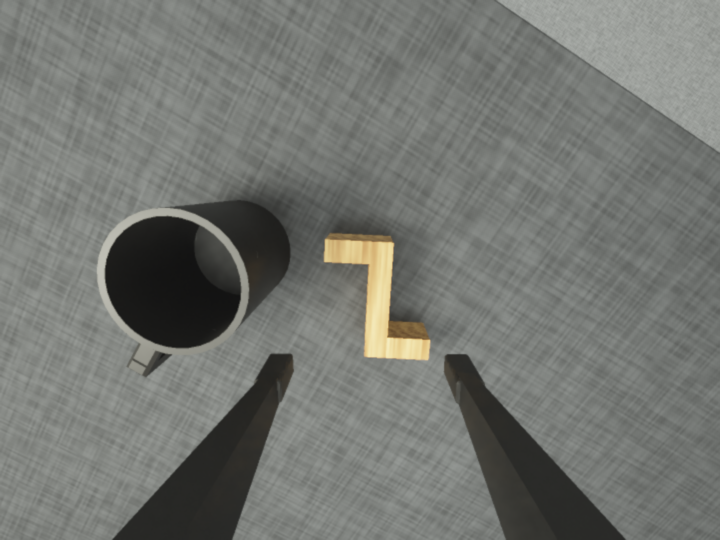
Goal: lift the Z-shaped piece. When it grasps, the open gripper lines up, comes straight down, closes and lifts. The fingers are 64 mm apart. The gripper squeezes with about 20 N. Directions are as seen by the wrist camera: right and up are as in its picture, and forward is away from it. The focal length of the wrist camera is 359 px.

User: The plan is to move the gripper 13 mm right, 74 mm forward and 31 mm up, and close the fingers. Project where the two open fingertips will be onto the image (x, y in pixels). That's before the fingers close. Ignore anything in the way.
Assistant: (336, 283) and (437, 283)

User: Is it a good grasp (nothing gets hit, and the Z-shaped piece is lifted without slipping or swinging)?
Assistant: No.
